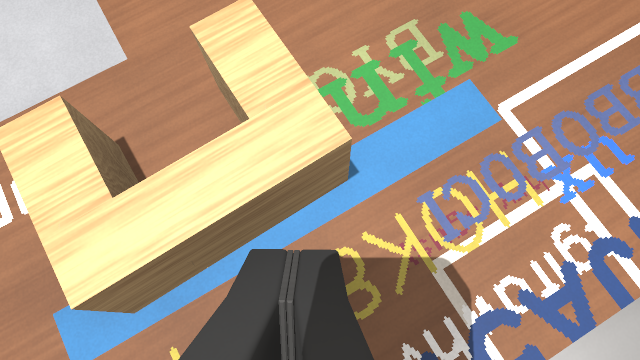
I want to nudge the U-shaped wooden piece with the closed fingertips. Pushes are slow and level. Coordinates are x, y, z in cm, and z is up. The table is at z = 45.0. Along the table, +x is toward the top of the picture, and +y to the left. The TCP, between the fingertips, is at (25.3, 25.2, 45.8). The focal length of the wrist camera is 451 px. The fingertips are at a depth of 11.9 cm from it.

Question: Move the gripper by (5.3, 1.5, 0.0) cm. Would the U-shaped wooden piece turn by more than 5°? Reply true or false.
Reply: true
